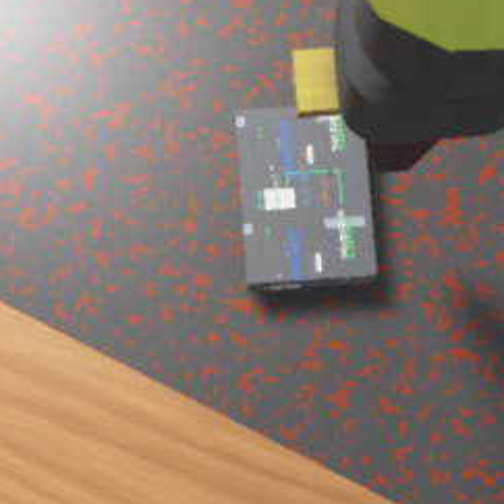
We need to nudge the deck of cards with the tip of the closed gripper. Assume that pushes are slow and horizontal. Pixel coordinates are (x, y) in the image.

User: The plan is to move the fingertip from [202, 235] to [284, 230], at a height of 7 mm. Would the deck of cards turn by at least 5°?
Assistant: Yes.

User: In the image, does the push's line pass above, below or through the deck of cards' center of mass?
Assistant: Below it

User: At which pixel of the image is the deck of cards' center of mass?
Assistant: [304, 196]
